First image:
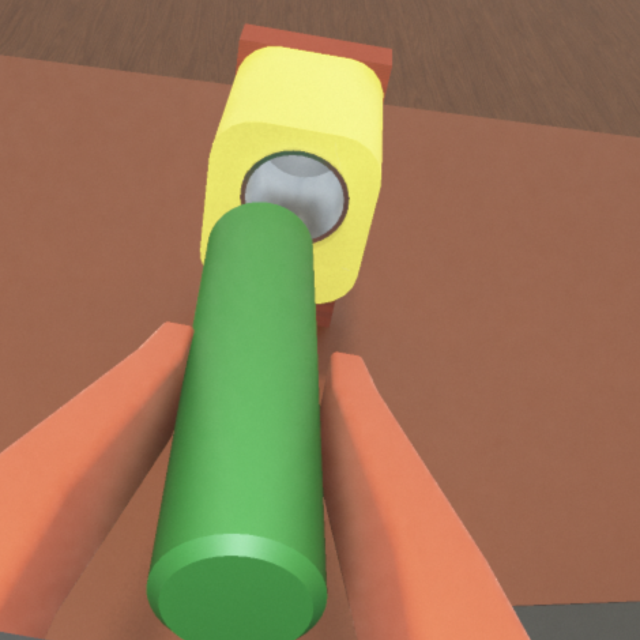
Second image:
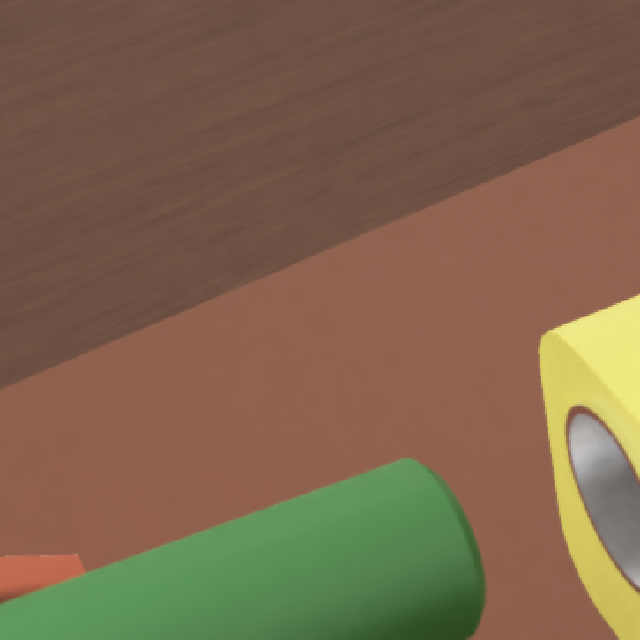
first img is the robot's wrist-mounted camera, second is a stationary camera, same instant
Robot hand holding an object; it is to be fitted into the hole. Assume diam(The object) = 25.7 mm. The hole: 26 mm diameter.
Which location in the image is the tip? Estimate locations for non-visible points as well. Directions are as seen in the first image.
(260,246)
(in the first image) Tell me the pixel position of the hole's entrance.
(294,199)
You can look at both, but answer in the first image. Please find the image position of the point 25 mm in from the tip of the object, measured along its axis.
(256,300)
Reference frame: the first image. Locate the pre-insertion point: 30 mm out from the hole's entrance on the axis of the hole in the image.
(283,266)
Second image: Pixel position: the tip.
(447,543)
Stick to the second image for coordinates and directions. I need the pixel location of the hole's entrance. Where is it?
(614,502)
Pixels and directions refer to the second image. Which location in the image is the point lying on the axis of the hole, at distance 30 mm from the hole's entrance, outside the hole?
(416,589)
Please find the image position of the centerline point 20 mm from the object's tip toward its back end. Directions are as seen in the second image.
(313,595)
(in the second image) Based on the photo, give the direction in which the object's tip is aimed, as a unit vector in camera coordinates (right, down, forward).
[0.86, -0.26, 0.44]
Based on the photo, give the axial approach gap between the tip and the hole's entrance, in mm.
23
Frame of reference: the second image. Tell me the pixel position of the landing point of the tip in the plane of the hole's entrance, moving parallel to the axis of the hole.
(593,480)
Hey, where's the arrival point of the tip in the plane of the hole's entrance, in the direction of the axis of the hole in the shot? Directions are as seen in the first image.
(270,198)
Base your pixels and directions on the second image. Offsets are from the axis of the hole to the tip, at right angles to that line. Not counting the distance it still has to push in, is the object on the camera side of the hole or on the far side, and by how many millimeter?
On the far side, 5 mm.
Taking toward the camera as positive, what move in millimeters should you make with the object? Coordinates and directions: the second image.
5 mm
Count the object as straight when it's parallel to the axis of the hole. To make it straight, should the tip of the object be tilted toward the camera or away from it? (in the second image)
The tip should be tilted 7.7° toward the camera.
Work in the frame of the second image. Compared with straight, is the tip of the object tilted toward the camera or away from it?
The tip is tilted 7.7° away from the camera.
